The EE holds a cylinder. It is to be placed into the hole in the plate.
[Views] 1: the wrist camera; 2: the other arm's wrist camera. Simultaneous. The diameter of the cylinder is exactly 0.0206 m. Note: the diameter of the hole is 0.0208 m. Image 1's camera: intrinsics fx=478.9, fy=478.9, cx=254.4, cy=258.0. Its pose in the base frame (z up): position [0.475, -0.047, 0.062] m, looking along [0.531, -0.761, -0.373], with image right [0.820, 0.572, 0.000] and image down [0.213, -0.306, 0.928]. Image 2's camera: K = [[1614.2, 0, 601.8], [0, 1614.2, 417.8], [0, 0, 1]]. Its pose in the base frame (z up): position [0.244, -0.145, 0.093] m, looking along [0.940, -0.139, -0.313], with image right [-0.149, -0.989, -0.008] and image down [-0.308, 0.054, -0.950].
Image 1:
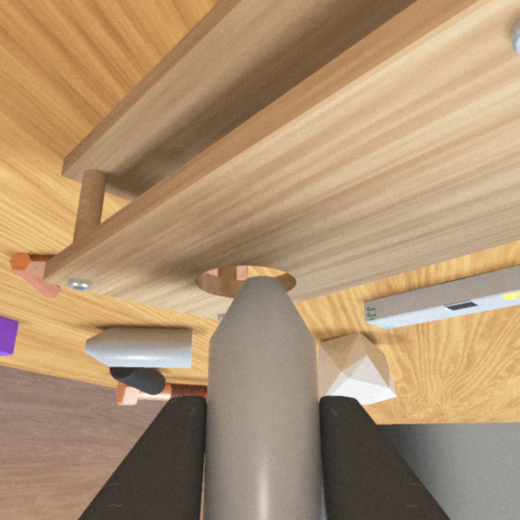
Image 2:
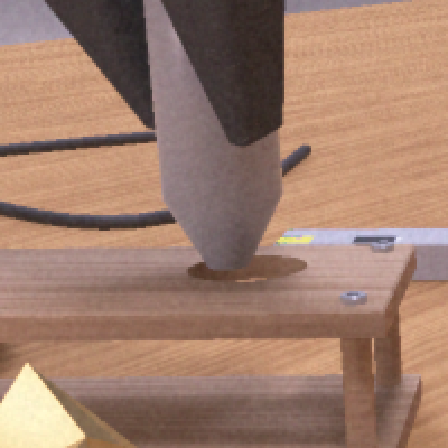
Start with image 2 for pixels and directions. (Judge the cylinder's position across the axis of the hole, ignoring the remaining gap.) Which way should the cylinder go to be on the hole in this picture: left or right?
right

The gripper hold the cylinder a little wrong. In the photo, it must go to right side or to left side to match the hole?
Right side

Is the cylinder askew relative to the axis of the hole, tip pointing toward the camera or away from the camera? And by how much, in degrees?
0.0°

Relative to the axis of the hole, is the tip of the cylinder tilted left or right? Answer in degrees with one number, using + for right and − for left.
0.0

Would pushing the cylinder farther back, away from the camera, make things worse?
Yes
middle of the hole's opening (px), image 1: (246, 283)
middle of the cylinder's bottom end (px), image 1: (262, 281)
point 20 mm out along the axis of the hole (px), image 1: (245, 383)
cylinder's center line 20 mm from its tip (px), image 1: (262, 382)
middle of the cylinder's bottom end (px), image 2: (228, 265)
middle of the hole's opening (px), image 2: (247, 267)
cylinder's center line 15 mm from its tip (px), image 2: (221, 180)
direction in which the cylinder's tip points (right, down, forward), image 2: [0.01, 0.95, 0.31]
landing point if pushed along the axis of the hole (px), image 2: (228, 266)
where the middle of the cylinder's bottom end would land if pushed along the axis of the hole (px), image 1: (262, 281)
